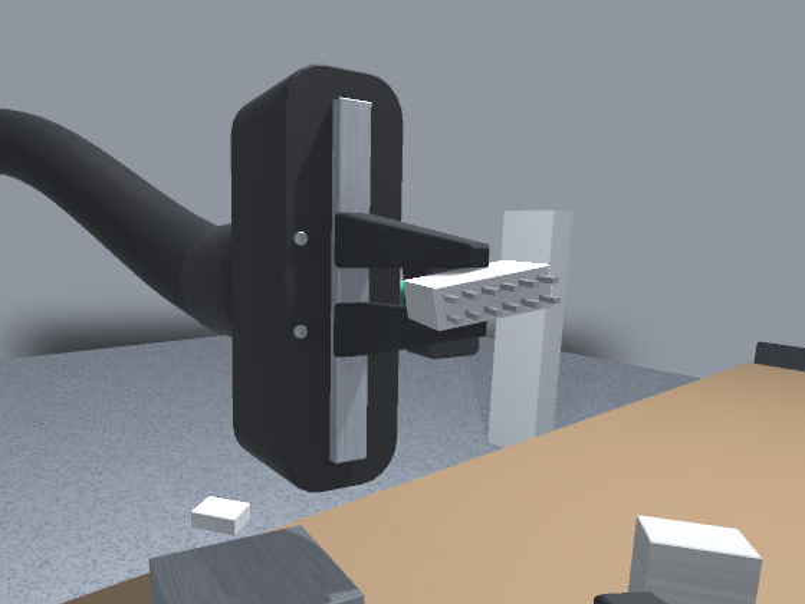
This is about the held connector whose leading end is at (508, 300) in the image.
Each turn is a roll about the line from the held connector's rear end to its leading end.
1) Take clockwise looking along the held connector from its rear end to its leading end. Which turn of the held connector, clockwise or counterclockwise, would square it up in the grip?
counterclockwise
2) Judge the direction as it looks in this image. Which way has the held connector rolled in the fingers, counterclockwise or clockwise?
counterclockwise
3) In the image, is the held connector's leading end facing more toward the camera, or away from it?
toward
